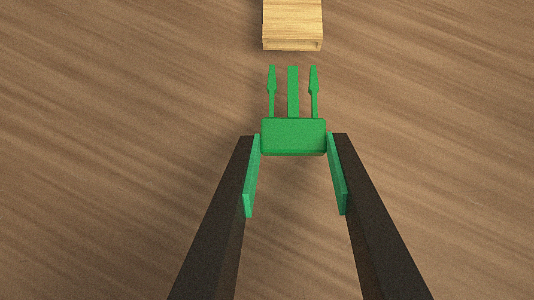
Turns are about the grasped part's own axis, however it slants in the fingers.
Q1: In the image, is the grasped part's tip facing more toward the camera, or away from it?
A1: Away
